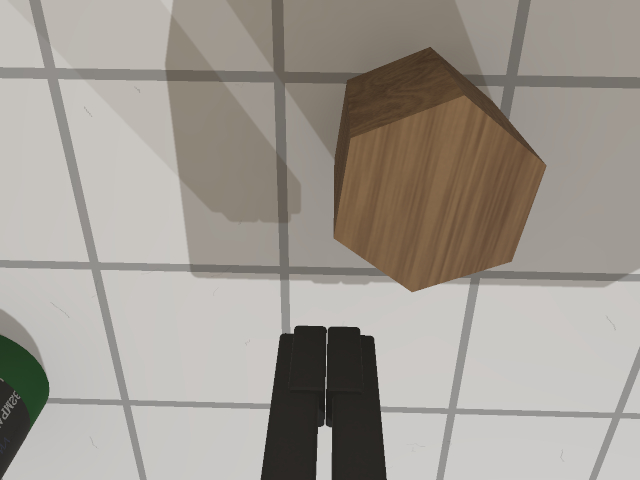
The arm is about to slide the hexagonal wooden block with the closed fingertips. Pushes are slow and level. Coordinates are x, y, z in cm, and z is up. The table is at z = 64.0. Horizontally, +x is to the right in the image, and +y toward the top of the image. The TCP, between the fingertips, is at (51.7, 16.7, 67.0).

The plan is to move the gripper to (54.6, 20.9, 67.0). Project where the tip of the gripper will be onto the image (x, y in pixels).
(453, 205)

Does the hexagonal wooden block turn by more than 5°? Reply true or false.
true

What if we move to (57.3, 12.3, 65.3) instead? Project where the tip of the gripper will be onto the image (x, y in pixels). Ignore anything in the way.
(493, 415)

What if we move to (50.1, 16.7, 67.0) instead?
(267, 343)
